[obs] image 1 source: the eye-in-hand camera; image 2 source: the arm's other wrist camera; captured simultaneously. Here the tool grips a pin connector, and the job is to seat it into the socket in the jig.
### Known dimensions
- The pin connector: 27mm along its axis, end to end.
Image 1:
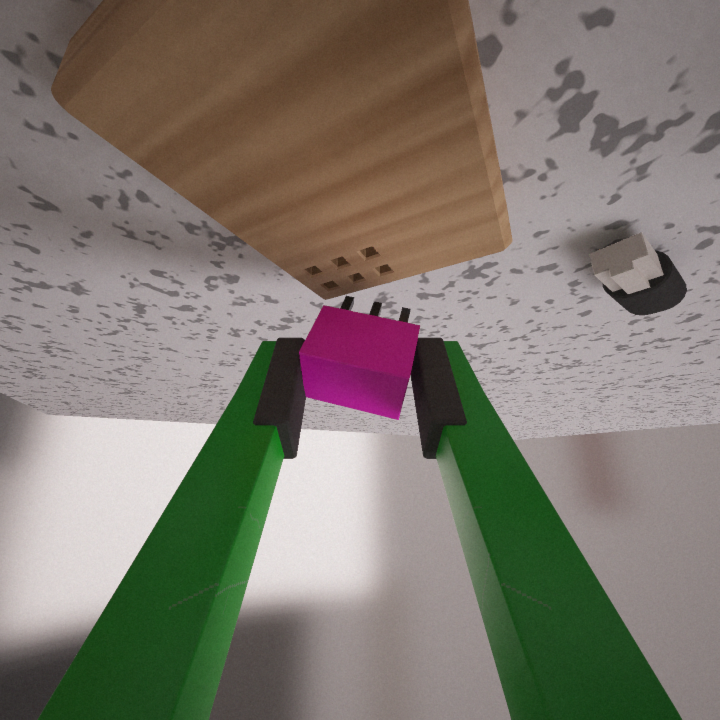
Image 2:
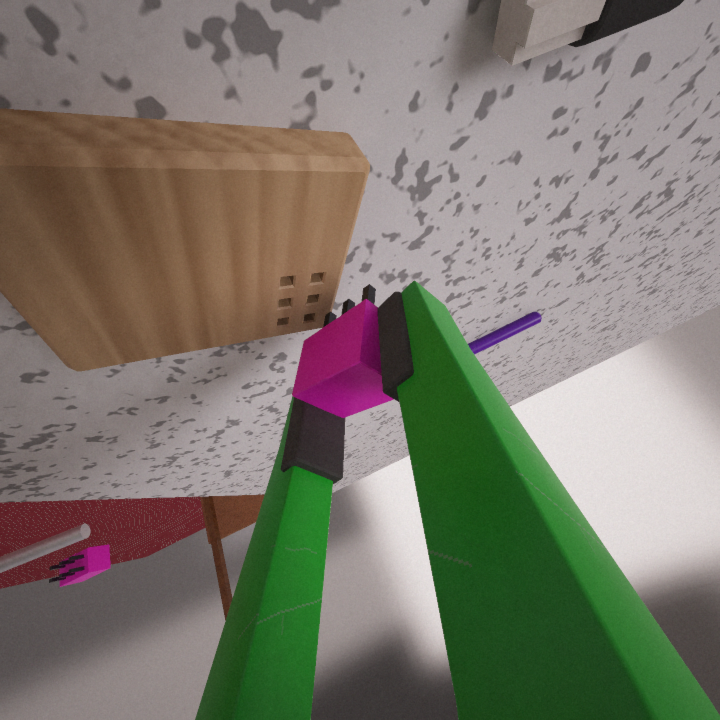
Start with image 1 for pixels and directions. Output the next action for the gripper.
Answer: Swing the pin connector's rear end 14 deg right and 25 deg away from the camera, pivoting on its leading end. Twist it 29 deg counterclockwise, as seen from its rear end. Move the pin connector 7.6 mm left and 13.7 mm toward the camera. Then guide it straight in.

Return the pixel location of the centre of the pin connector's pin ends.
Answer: (376, 316)

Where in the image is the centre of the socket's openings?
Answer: (348, 271)

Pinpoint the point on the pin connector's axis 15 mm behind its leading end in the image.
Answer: (363, 353)

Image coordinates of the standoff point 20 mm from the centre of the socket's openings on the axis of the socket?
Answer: (347, 344)

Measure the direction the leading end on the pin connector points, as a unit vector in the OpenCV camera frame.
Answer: [0.25, -0.72, 0.65]

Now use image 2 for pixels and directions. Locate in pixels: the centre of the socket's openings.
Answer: (299, 301)

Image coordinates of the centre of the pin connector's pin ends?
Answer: (359, 310)

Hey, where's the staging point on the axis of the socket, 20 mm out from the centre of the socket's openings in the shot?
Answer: (324, 362)

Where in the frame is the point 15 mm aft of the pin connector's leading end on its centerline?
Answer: (354, 353)

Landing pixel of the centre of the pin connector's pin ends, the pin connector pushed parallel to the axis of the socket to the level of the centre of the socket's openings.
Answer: (351, 293)

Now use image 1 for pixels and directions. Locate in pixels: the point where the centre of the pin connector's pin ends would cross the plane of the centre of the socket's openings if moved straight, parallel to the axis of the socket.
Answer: (376, 297)
